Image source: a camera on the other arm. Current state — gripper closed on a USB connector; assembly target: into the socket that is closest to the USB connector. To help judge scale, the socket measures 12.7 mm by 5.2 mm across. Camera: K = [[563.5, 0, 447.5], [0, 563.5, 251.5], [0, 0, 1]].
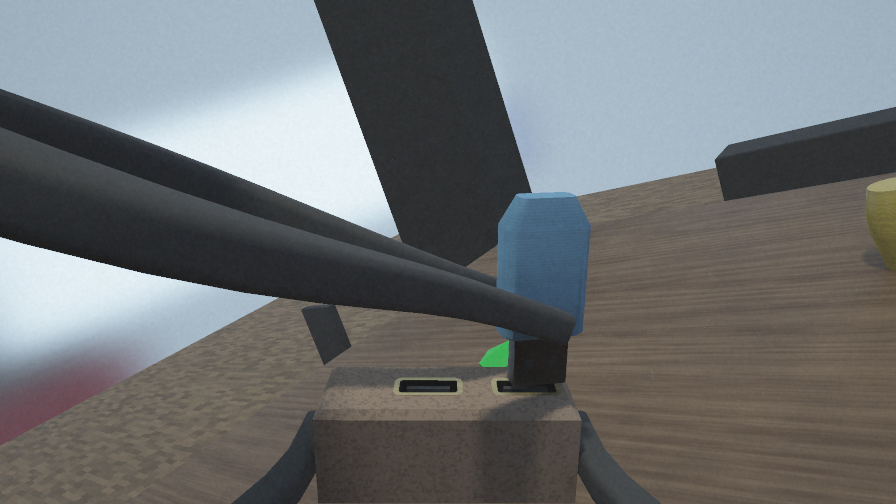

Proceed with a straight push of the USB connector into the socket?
No. Twist the USB connector 11° clockwise, as seen from its tail end. Shift the USB connector 2.2 mm to the left and 1.3 mm toward the viewer. Then guide it straight in.
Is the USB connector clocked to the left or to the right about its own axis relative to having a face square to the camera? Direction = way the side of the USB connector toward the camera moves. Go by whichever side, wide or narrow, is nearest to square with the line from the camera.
right
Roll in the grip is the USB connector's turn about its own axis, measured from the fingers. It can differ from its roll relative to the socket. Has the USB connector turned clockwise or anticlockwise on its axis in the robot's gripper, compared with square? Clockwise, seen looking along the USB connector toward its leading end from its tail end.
clockwise
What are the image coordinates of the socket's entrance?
[525, 386]
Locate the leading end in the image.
[536, 380]
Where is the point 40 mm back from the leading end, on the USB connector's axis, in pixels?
[545, 201]
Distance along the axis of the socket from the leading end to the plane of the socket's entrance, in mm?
0.9 mm
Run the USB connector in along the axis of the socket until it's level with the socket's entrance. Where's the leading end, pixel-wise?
[536, 384]
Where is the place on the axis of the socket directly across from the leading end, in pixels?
[526, 382]
